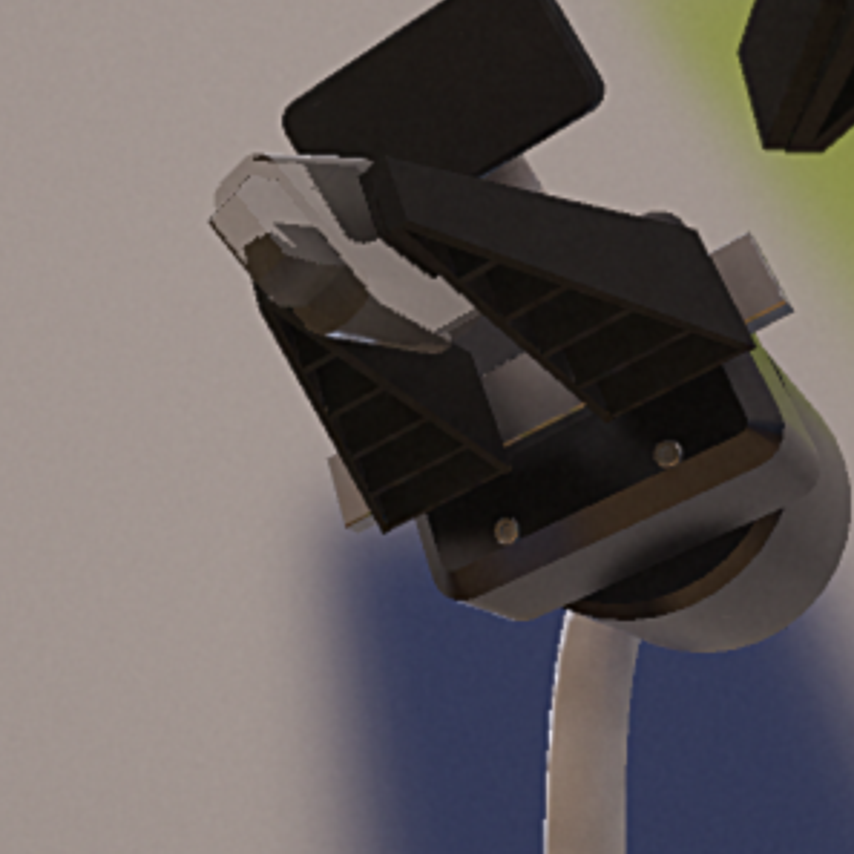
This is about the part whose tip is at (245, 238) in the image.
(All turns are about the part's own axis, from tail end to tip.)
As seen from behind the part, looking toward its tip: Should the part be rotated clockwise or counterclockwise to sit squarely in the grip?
counterclockwise
